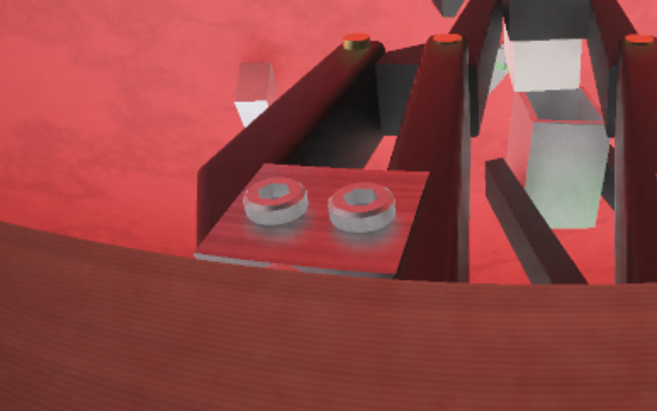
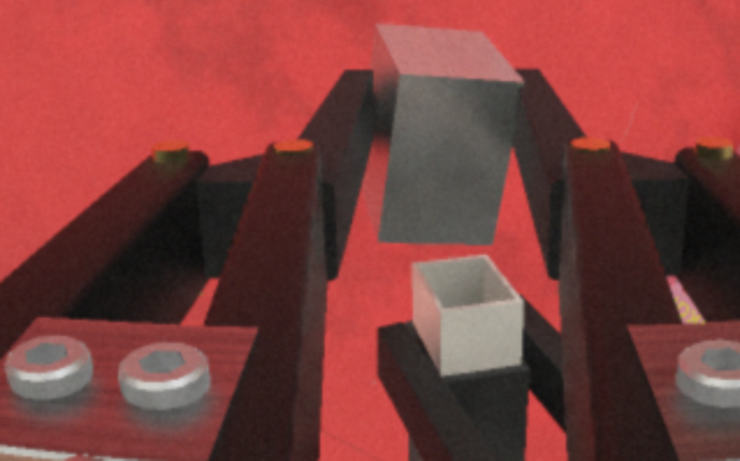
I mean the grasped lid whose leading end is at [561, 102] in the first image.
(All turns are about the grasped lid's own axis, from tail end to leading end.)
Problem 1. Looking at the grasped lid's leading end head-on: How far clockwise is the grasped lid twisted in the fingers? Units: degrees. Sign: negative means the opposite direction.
12.3
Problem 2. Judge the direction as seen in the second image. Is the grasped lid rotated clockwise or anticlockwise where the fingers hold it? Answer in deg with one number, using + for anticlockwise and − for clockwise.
12.3
